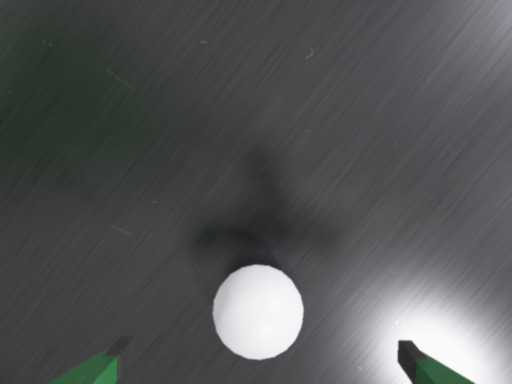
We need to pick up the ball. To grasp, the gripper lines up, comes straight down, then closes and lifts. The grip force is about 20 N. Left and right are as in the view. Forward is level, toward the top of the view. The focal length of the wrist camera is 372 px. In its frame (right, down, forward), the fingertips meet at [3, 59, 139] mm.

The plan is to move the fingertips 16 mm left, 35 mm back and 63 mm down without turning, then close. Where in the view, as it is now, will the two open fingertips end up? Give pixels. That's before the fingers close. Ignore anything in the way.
[148, 352] and [325, 355]

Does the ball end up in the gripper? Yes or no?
No

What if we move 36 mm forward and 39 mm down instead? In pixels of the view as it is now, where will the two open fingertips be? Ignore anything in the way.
[161, 233] and [369, 234]

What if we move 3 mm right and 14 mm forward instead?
[141, 310] and [404, 313]

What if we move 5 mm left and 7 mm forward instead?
[121, 327] and [383, 331]

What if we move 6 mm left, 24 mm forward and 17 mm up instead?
[97, 300] and [398, 303]

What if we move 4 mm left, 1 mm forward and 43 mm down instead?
[157, 302] and [357, 304]

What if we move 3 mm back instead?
[135, 354] and [396, 358]

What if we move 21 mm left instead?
[80, 346] and [339, 350]
